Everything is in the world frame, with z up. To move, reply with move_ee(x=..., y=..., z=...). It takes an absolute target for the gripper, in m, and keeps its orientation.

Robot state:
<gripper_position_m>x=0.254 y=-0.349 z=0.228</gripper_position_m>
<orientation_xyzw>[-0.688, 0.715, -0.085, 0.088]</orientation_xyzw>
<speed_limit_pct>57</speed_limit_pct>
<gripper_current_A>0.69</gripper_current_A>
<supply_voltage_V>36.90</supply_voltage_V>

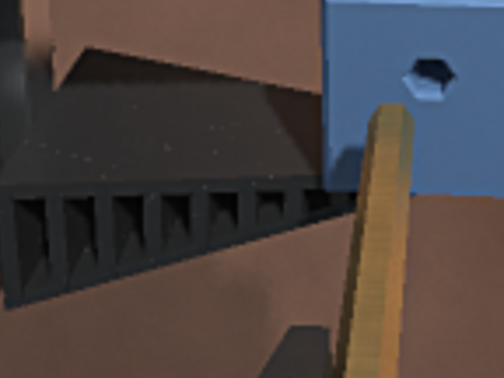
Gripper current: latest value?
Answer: 0.69 A
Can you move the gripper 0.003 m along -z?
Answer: move_ee(x=0.254, y=-0.349, z=0.225)
